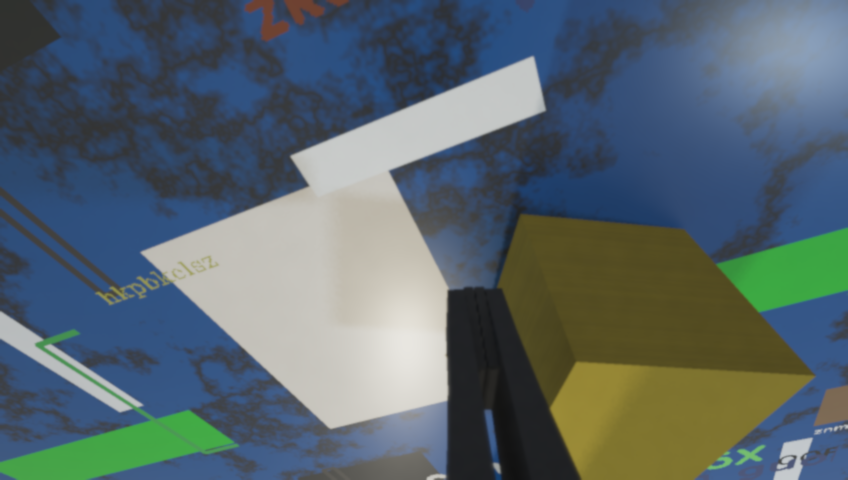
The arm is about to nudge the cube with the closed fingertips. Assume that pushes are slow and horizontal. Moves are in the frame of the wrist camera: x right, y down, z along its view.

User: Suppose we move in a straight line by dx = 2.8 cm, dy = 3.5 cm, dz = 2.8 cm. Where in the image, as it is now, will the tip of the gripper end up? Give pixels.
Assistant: [551, 405]

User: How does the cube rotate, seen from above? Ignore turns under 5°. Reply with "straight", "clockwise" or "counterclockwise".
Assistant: counterclockwise
